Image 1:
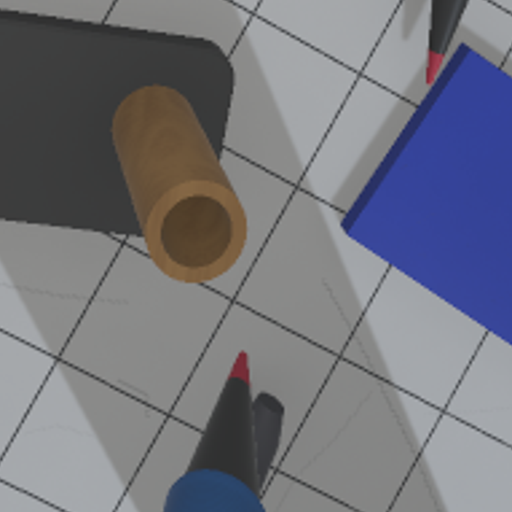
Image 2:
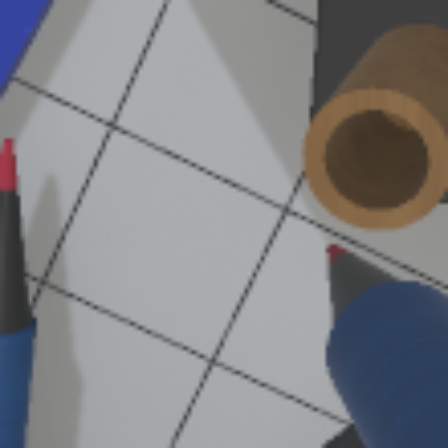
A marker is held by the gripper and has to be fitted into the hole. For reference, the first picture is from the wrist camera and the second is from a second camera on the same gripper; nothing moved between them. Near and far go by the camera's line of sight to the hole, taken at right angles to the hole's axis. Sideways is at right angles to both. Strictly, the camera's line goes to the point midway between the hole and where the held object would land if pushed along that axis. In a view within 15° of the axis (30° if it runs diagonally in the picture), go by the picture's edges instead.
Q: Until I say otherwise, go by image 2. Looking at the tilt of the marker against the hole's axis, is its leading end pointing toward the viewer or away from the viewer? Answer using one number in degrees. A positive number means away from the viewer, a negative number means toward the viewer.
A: 12.7
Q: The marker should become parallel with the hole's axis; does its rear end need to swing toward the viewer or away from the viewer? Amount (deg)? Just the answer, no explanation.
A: Away, 12.7°
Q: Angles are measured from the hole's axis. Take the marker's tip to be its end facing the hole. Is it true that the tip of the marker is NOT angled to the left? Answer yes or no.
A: no
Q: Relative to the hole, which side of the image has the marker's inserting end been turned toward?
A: Left
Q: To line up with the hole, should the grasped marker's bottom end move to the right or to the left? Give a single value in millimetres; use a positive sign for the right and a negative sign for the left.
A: -1
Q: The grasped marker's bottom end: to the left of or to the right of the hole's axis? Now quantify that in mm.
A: Right, 1 mm
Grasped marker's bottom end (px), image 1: (243, 355)
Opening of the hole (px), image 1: (196, 231)
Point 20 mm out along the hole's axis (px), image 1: (225, 301)
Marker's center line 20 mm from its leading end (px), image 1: (226, 458)
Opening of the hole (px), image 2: (376, 160)
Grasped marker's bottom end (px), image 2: (332, 249)
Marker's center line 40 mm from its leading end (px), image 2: (425, 390)
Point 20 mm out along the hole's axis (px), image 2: (347, 210)
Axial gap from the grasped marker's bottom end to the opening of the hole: 33 mm
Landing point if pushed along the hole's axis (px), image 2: (383, 161)
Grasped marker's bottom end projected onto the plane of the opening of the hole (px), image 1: (192, 230)
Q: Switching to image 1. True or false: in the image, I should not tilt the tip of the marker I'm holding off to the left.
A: False
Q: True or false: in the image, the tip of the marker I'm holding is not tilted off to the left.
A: True
